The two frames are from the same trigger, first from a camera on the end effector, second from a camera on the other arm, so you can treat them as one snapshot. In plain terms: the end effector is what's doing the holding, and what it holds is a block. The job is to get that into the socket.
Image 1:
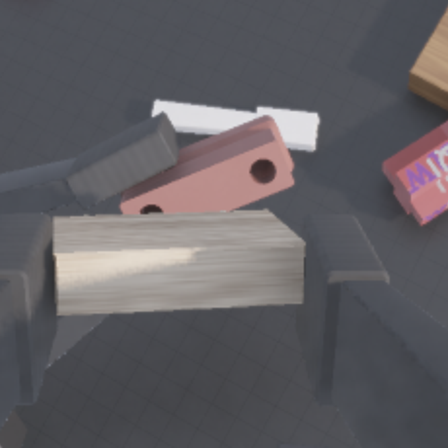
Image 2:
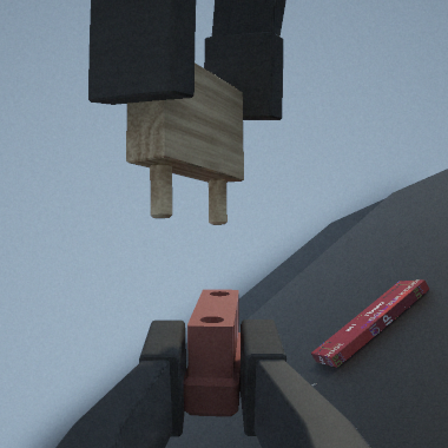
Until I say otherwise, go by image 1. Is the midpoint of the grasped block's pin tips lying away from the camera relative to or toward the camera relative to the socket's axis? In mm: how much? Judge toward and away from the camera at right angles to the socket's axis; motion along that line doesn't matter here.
Toward, 0.6 mm
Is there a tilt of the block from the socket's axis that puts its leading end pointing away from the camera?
Yes
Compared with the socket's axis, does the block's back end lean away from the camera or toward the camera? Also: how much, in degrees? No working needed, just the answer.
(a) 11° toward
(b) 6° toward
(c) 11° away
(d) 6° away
b
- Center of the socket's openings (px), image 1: (206, 194)
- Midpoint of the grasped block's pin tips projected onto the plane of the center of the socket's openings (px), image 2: (193, 315)
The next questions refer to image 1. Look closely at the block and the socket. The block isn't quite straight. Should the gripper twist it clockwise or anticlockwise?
anticlockwise
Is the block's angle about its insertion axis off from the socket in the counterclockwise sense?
No.
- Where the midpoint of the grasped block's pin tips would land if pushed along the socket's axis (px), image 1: (158, 190)
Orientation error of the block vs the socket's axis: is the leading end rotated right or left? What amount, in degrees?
Left, 9°
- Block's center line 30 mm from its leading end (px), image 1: (175, 265)
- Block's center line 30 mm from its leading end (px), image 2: (191, 104)
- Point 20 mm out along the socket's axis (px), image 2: (215, 232)
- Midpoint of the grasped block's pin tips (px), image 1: (154, 224)
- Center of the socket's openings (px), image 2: (216, 305)
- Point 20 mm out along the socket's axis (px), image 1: (208, 222)
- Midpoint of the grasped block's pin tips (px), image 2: (192, 221)
